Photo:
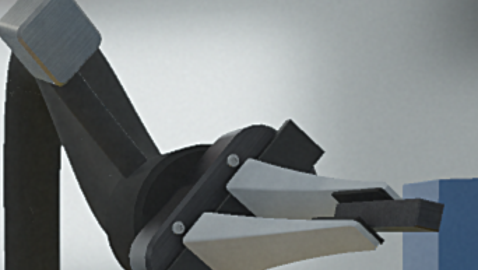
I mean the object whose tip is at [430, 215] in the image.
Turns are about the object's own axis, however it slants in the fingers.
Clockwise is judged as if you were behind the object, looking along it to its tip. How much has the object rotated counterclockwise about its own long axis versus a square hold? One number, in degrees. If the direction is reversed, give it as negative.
-29
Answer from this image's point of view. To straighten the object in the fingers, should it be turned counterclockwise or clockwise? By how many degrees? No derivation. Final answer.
Clockwise, 29°
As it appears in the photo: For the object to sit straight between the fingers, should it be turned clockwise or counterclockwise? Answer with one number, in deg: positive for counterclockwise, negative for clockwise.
-29
